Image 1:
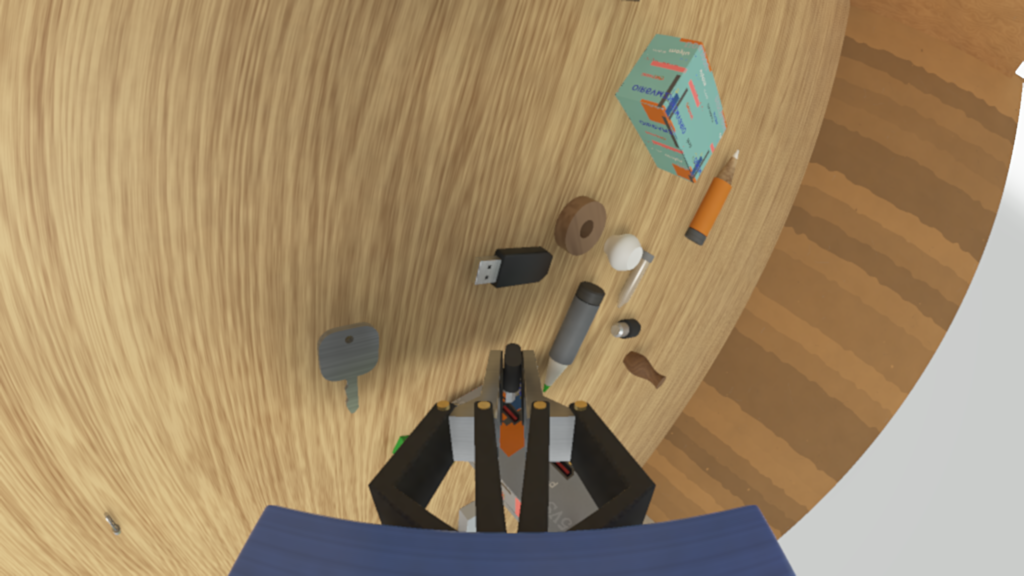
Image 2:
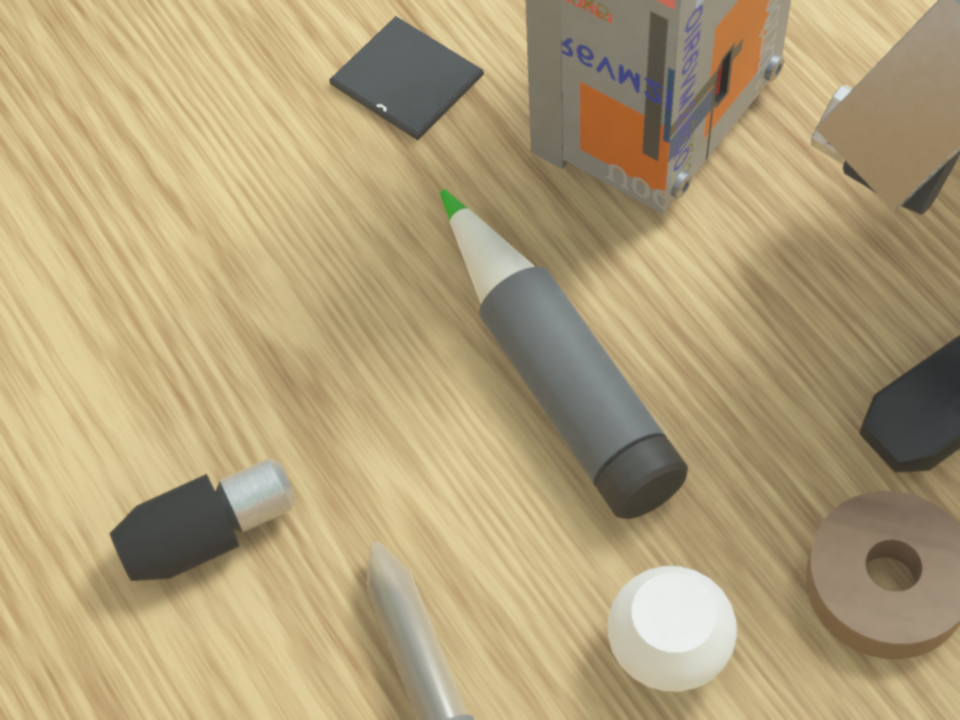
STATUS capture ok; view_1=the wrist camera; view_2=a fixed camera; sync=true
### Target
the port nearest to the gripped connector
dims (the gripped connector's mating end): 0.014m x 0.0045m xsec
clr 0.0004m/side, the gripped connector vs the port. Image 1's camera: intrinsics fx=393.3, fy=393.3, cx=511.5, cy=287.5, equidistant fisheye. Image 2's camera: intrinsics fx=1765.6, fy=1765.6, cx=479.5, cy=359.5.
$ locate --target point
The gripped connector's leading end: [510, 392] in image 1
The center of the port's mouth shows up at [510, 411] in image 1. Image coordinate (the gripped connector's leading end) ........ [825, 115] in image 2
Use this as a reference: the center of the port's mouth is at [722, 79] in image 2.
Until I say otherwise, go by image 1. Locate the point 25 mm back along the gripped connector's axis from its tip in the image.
[512, 358]
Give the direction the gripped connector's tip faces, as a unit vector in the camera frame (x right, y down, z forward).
[-0.05, 0.81, 0.59]
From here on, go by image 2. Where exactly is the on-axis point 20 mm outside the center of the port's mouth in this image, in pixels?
[804, 121]
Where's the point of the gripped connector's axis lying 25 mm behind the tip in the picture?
[929, 176]
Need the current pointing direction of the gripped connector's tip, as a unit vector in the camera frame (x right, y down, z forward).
[-0.77, -0.54, 0.34]
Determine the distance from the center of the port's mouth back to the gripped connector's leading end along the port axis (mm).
23 mm
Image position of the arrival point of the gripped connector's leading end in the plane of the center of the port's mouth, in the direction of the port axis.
[728, 65]
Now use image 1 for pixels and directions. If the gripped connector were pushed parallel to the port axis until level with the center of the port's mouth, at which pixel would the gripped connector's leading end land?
[510, 416]
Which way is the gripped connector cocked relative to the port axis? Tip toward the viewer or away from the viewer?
toward
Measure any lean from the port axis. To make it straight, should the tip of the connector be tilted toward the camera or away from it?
The tip should be tilted 3° away from the camera.
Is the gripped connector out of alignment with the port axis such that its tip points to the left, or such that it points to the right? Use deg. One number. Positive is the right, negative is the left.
-3
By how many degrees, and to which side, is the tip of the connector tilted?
3° to the left
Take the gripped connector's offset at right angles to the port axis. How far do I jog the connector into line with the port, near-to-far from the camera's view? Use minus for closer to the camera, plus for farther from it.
+3 mm
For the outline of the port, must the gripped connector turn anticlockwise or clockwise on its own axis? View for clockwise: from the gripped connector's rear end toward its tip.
anticlockwise
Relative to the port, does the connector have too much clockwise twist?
Yes.
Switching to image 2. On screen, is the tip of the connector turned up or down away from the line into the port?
up
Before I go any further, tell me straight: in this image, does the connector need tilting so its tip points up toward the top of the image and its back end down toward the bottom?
No
